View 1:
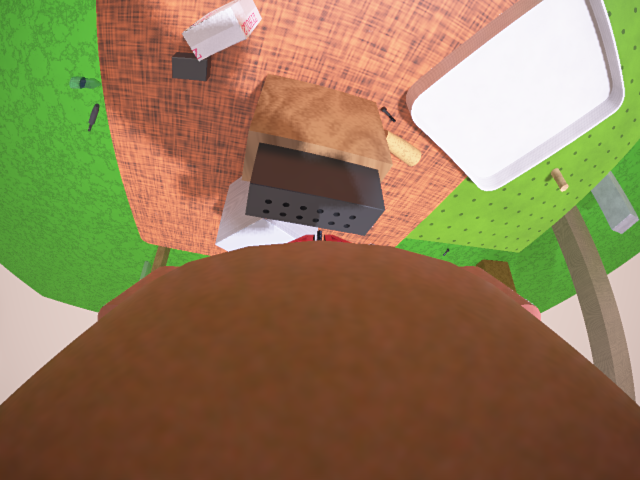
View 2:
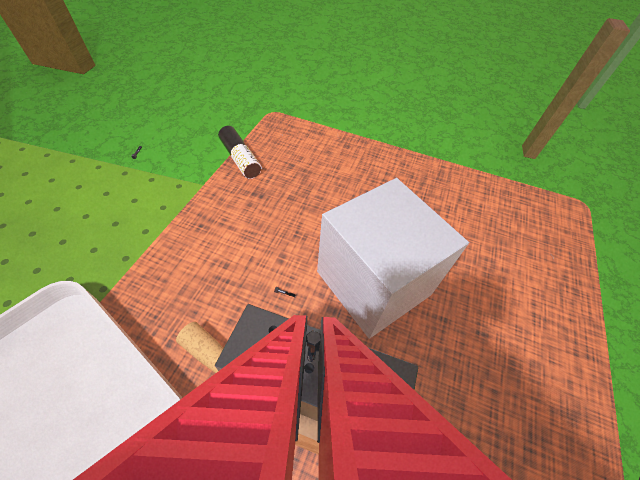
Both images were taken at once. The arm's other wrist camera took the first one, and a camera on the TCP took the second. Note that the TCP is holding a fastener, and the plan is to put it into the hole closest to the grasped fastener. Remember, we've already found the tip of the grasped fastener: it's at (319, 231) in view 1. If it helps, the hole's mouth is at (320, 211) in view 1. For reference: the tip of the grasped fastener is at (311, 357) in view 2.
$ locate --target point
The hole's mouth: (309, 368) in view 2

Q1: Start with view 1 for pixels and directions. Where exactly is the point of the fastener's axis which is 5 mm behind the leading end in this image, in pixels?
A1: (319, 239)

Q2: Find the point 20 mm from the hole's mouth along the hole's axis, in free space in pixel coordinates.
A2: (320, 241)

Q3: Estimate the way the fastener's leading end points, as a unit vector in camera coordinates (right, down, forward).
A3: [0.01, -0.87, 0.50]

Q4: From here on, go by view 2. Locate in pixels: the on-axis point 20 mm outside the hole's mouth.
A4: (310, 352)

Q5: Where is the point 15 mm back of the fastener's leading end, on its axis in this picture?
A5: (313, 341)

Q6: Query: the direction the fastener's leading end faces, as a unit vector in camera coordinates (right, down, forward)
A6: [-0.07, 0.63, 0.77]

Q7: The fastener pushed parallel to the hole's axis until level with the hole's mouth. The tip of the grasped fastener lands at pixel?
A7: (310, 368)

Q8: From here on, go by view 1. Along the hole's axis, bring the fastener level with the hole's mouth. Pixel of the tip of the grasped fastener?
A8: (319, 211)

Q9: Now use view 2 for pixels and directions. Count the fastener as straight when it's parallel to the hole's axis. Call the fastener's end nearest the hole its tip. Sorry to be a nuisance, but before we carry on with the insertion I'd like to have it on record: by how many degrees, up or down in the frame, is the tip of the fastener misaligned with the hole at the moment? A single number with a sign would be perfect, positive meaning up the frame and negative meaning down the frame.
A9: -4°

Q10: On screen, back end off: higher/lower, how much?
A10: Higher, 4°

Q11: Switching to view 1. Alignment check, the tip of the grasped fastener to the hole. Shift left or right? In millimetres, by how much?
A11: Right, 0.4 mm
